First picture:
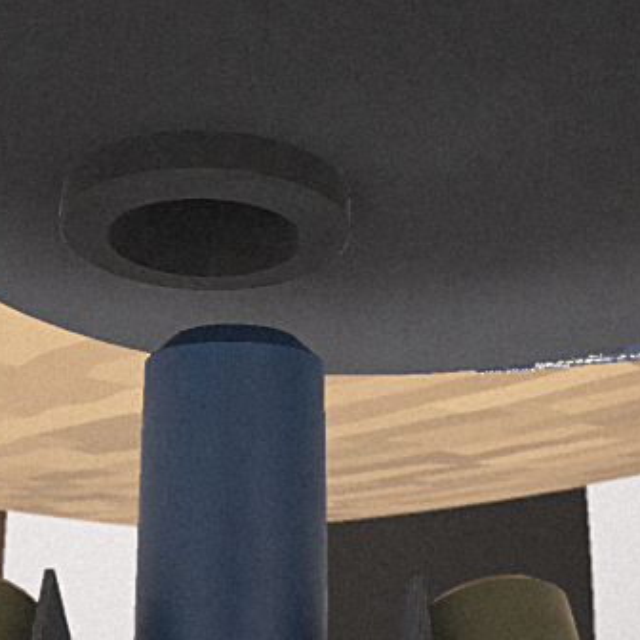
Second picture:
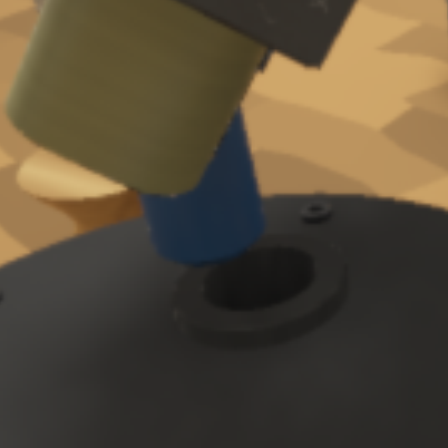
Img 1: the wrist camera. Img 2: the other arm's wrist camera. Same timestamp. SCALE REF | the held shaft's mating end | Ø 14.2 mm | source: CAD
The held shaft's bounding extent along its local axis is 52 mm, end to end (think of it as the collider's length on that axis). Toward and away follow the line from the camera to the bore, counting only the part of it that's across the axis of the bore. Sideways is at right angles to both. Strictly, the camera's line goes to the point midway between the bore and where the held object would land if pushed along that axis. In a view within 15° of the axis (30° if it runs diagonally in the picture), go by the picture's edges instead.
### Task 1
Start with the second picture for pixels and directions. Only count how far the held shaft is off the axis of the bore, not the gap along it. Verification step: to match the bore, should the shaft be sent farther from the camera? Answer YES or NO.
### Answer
YES
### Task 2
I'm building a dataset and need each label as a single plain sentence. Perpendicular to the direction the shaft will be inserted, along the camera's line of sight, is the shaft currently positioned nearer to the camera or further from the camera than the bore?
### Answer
It is positioned nearer to the camera.
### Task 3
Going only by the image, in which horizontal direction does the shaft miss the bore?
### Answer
Leftward
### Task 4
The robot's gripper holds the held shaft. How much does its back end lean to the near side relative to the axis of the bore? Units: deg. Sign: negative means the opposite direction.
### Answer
0
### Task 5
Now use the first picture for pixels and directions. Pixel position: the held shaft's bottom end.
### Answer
[234, 343]
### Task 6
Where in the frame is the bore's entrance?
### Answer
[204, 241]
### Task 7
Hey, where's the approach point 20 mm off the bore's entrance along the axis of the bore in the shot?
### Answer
[197, 499]
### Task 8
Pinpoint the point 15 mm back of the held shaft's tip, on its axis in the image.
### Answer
[232, 531]
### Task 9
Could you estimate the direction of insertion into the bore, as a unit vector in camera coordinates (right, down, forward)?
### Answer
[0.01, -0.89, 0.46]
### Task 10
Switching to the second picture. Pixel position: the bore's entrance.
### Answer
[260, 277]
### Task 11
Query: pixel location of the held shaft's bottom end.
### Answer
[213, 245]
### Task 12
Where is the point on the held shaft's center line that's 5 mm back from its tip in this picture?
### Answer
[205, 211]
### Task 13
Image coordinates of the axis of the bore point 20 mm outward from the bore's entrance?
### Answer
[230, 145]
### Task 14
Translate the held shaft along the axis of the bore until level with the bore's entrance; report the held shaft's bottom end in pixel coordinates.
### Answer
[223, 289]
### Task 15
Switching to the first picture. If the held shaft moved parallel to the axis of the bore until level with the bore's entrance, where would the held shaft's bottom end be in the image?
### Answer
[235, 262]
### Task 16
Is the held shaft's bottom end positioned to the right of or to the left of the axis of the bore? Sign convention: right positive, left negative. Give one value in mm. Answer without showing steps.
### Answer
3
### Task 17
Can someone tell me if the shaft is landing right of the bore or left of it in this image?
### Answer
It's landing right of it.
